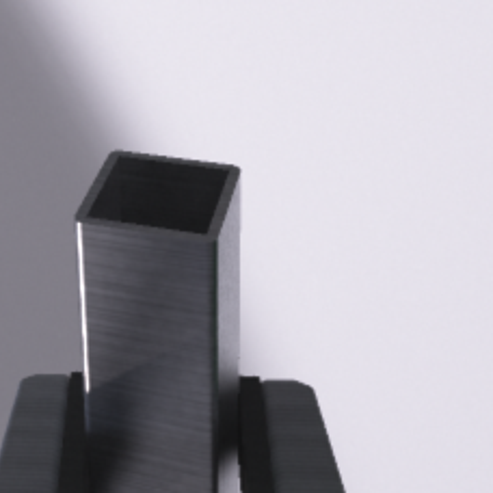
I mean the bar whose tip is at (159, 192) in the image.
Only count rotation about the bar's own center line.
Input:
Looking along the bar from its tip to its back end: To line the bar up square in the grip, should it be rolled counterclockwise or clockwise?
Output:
counterclockwise
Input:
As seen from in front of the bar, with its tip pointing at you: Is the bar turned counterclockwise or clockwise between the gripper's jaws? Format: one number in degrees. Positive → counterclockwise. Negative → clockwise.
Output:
-14
